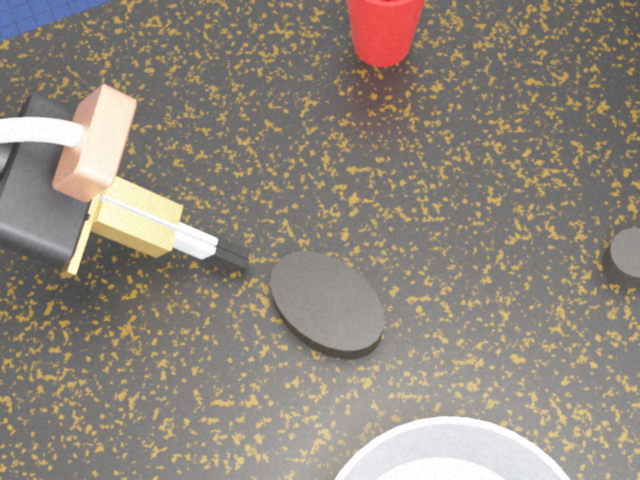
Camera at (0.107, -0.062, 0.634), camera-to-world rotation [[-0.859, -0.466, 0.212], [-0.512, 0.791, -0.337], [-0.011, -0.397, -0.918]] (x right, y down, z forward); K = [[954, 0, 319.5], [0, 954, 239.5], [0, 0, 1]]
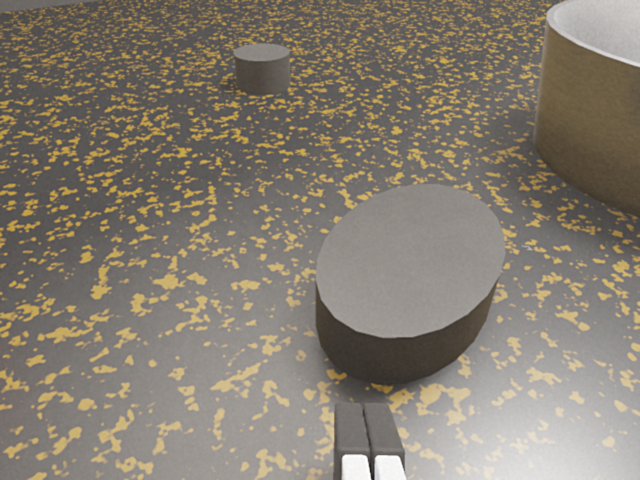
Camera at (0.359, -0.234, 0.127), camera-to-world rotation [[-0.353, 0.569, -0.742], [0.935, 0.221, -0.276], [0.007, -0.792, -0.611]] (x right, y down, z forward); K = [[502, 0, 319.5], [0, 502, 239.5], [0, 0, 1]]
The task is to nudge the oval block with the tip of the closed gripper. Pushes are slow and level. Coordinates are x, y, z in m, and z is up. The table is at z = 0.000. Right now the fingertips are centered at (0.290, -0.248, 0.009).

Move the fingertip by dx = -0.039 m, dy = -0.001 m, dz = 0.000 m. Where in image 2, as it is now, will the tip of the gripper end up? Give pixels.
(392, 334)

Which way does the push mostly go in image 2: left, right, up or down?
up

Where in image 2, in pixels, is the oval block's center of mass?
(410, 269)

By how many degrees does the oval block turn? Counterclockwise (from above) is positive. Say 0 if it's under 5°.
0

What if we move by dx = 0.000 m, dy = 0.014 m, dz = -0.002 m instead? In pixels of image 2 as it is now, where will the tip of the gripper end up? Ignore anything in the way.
(415, 467)

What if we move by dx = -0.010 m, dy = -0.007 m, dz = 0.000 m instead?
(346, 404)

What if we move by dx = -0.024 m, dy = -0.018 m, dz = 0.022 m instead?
(328, 303)
